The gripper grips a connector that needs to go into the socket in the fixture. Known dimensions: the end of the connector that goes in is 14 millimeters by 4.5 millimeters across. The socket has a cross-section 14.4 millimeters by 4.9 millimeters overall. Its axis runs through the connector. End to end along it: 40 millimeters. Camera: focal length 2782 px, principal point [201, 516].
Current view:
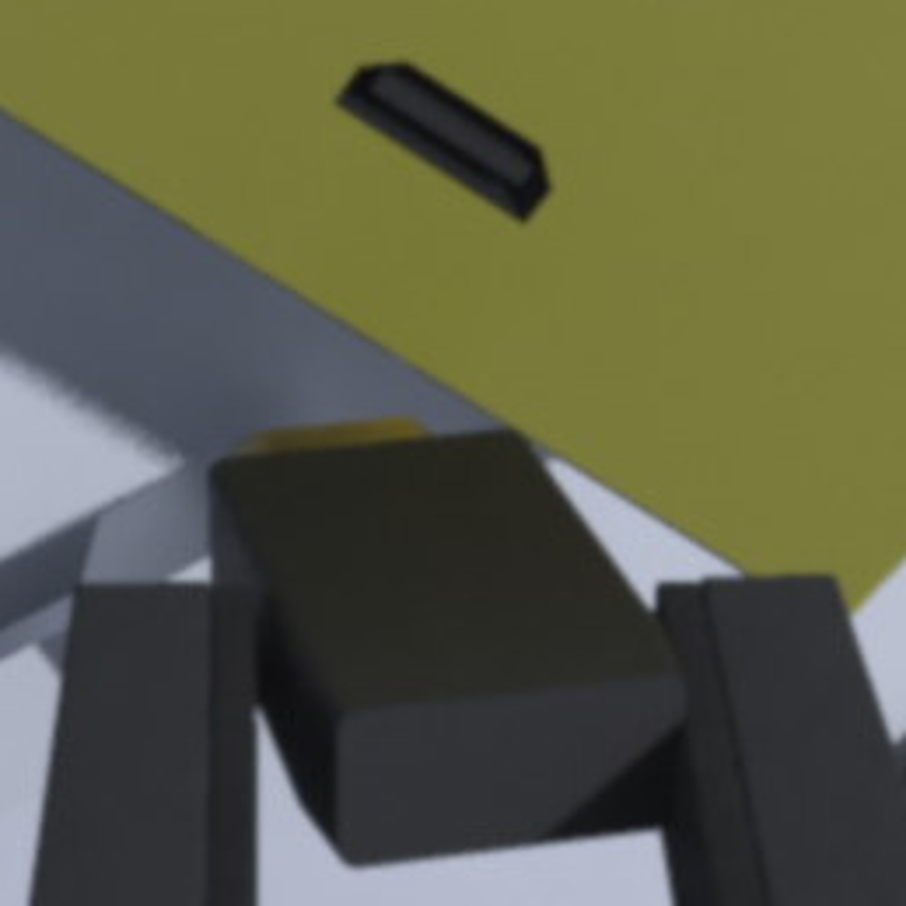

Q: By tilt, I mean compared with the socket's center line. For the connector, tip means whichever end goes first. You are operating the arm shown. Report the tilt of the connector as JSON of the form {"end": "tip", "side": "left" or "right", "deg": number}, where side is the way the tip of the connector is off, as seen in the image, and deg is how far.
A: {"end": "tip", "side": "left", "deg": 16}

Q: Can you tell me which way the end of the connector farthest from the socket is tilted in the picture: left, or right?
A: Right

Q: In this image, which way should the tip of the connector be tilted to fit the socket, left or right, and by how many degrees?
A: Right, 16 degrees

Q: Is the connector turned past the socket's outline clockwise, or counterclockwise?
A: counterclockwise

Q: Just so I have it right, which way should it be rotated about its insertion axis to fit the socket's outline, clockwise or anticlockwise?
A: Clockwise

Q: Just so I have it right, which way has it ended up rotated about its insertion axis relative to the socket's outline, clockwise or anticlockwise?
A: Anticlockwise

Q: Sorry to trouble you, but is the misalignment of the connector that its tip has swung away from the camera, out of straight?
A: Yes

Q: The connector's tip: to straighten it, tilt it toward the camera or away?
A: Toward, by 7°.

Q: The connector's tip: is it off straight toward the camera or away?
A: Away, by 7°.

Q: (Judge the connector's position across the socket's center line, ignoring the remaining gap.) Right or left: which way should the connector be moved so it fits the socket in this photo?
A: right

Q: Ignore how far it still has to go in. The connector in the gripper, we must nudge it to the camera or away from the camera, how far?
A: To the camera, 20 mm.
